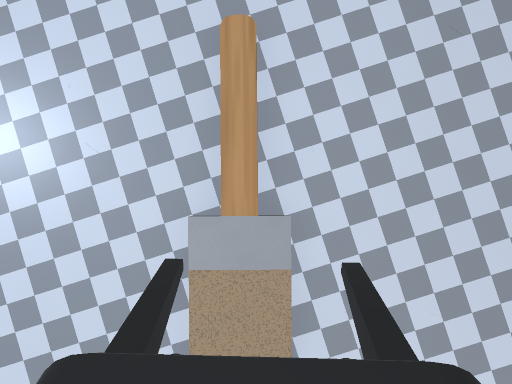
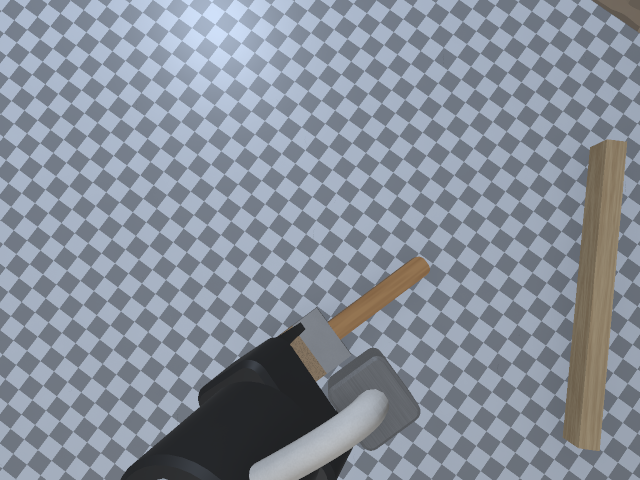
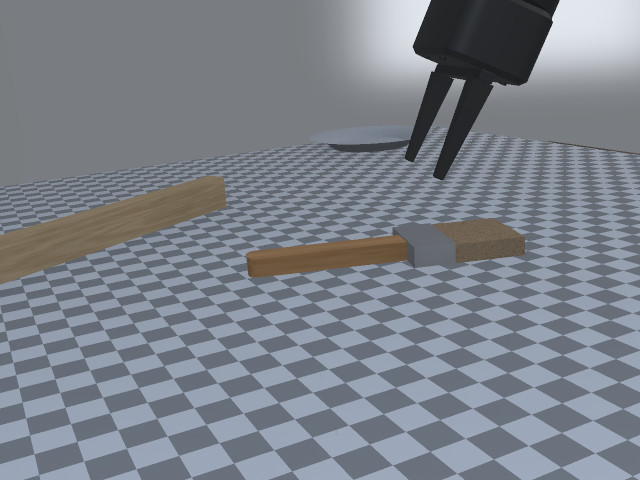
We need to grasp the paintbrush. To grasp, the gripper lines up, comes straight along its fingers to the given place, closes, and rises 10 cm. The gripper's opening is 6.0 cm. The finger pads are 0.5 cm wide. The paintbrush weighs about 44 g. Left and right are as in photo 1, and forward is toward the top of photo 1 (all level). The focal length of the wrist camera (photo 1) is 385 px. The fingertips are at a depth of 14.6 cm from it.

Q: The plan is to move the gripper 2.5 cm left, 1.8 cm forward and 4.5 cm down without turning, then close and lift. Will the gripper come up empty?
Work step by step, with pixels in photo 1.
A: Open fingertips: [151, 212] and [271, 214]
Their height above the table: 0.8 cm
Way in: a finger hits the paintbrush at [271, 223].
Answer: Yes.
